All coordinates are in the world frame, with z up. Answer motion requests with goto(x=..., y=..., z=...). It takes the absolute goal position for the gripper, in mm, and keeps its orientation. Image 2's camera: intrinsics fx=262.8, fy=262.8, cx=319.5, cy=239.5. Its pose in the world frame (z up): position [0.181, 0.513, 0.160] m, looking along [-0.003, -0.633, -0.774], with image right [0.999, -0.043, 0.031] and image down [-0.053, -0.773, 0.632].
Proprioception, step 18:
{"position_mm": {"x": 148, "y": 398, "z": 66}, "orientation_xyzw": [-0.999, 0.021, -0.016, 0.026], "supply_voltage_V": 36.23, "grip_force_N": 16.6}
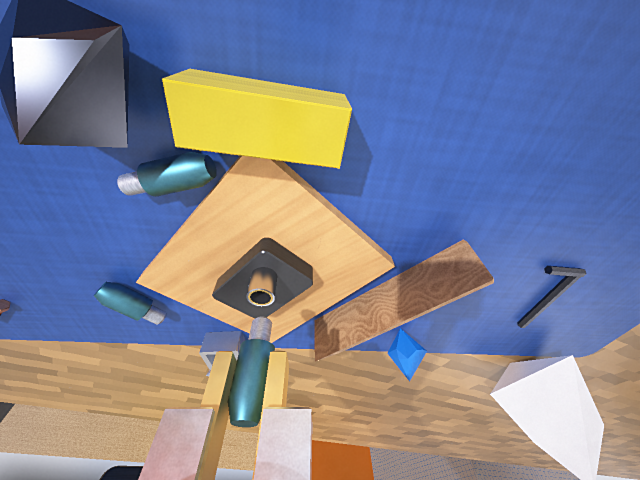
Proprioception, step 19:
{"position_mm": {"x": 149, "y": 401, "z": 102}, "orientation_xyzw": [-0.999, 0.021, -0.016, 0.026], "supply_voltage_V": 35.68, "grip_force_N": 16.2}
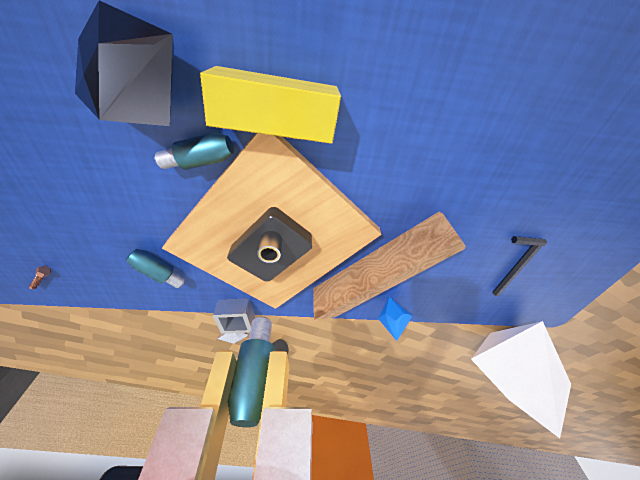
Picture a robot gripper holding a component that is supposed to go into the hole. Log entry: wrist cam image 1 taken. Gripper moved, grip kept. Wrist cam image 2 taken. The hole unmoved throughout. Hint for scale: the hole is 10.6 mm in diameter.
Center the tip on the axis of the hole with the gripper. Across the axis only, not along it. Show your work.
Now at {"x": 149, "y": 401, "z": 102}
Move by {"x": -2, "y": 4, "z": 0}
x: 149 - 2 = 147
y: 401 + 4 = 405
z: 102 + 0 = 102
So: goto(x=147, y=405, z=102)
